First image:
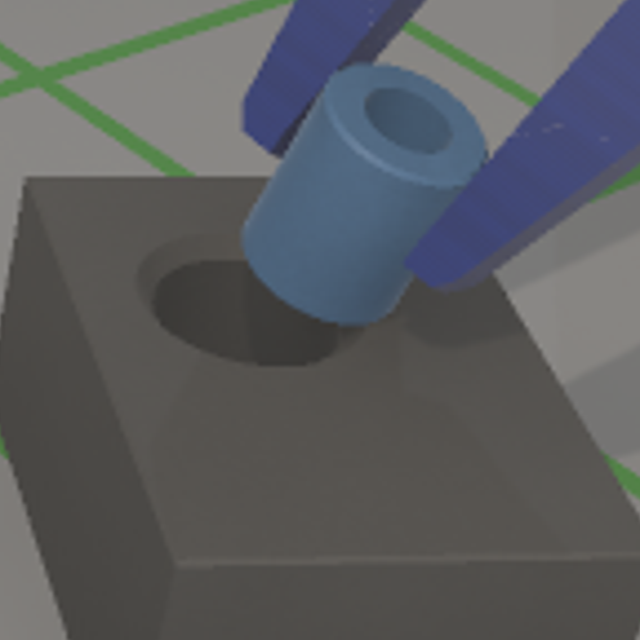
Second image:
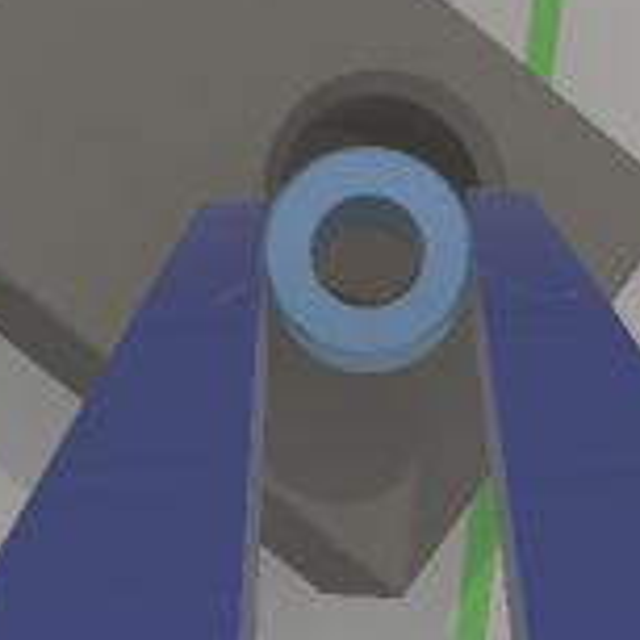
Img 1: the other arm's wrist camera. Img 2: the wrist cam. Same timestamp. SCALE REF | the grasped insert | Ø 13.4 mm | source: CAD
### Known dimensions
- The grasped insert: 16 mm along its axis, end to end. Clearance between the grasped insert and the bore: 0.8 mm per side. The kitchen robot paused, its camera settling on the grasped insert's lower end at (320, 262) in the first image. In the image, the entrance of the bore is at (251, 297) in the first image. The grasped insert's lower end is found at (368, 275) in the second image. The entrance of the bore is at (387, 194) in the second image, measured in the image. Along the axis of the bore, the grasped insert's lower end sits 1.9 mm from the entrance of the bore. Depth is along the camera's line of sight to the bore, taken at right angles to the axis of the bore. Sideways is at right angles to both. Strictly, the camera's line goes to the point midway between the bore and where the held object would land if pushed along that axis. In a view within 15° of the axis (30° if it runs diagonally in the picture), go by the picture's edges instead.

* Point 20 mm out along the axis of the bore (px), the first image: (301, 80)
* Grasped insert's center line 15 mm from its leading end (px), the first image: (403, 127)
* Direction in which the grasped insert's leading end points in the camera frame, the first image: [-0.29, 0.69, 0.67]
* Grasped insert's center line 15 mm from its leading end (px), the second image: (367, 252)
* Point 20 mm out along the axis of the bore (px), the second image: (472, 147)
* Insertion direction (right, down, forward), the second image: [-0.27, 0.20, 0.94]
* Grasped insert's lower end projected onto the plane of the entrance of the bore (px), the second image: (361, 278)
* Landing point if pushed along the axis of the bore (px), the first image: (315, 281)
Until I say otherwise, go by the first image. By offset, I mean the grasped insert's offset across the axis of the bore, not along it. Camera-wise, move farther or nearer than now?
Nearer
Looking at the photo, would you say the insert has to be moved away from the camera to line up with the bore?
No
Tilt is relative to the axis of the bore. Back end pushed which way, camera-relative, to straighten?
Away from the camera.
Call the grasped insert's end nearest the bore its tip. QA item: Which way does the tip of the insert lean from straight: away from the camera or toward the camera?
The tip leans 7° away from the camera.
